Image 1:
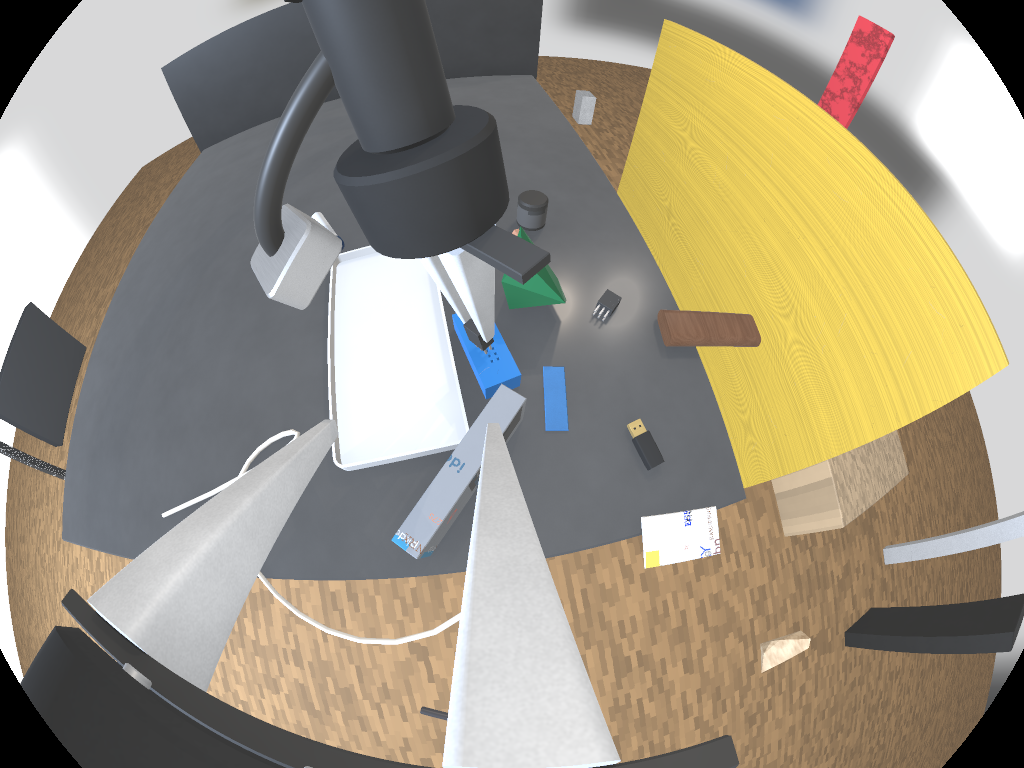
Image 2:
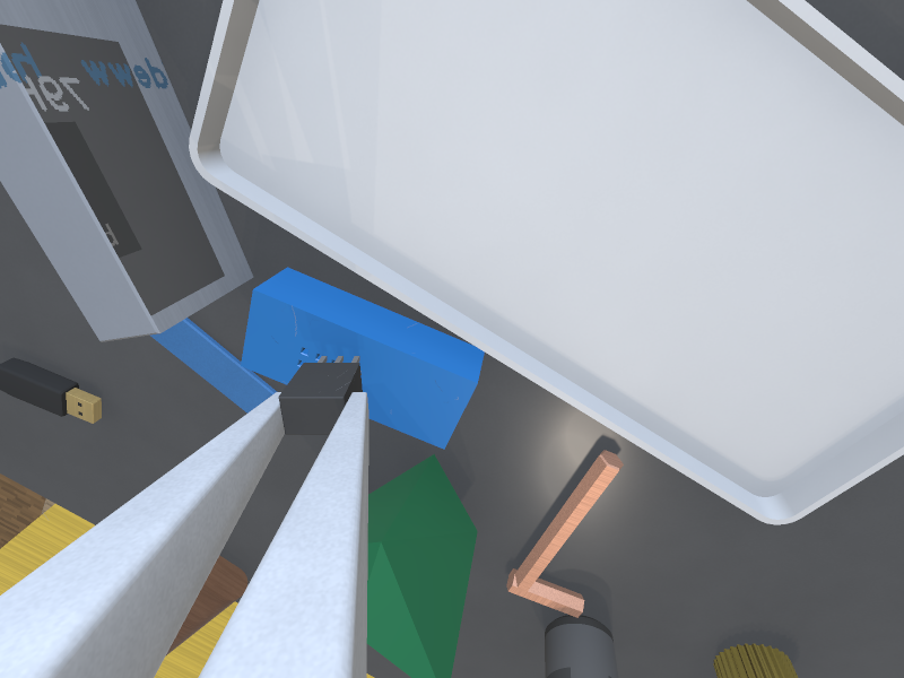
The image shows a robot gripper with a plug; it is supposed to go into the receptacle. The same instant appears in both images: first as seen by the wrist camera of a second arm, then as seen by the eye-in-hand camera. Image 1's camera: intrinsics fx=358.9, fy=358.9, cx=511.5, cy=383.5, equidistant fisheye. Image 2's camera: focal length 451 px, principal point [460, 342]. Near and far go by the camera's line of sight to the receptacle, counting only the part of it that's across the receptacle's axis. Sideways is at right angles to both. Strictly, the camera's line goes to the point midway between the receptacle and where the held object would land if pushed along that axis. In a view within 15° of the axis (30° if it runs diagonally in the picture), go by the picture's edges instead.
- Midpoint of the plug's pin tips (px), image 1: [484, 347]
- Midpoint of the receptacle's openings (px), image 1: [492, 354]
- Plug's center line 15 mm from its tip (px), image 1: [480, 336]
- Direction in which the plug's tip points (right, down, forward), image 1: [0.13, 0.45, 0.88]
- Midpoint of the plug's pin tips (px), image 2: [341, 365]
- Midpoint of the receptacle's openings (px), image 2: [318, 364]
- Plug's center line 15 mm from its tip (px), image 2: [329, 388]
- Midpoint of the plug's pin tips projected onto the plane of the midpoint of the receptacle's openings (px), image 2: [343, 363]
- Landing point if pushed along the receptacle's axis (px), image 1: [484, 348]

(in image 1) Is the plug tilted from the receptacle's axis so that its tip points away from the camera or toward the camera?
Toward

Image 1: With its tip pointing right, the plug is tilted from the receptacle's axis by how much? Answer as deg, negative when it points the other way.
9

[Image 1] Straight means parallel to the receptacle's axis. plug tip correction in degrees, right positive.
-9

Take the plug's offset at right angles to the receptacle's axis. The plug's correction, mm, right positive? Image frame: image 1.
6.5 mm

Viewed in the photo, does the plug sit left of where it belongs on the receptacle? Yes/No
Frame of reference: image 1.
Yes

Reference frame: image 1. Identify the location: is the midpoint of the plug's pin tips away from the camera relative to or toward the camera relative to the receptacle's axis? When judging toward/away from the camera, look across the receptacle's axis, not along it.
Away

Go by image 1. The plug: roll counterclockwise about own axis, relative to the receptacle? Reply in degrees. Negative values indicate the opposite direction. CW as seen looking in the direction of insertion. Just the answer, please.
22

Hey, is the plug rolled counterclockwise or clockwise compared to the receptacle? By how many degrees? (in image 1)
Counterclockwise, 22°

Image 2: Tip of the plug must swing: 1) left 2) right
2

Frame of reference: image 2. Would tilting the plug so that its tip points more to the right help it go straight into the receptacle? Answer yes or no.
yes
